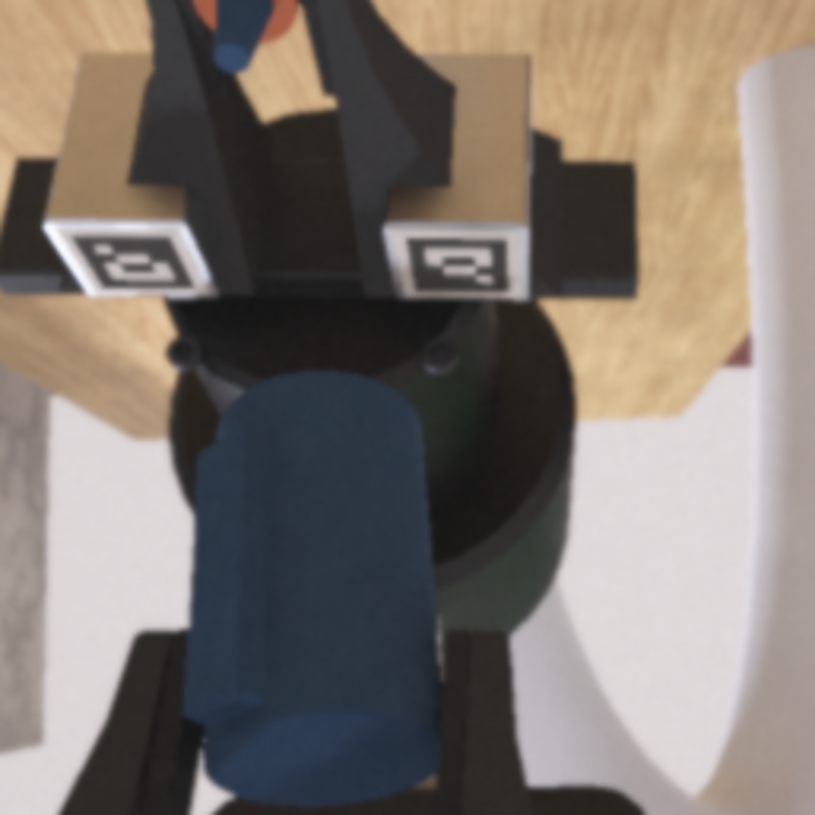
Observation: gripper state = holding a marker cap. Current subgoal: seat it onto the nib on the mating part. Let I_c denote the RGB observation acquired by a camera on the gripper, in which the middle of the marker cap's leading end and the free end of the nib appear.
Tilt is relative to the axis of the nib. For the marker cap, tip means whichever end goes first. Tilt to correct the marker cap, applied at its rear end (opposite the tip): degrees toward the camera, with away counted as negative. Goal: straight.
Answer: -5.5°
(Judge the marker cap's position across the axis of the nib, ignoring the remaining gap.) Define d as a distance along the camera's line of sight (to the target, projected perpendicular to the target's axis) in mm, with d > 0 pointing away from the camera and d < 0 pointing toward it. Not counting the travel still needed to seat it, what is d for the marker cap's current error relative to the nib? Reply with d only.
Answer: 1
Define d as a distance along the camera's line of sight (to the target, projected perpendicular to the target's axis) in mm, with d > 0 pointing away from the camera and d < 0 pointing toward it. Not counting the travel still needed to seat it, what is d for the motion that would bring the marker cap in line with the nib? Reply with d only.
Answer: -1
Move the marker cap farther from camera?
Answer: No
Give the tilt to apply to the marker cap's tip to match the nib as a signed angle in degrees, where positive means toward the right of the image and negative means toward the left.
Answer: +6.3°
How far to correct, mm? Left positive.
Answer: 13 mm
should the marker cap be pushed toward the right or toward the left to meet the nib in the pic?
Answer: toward the left
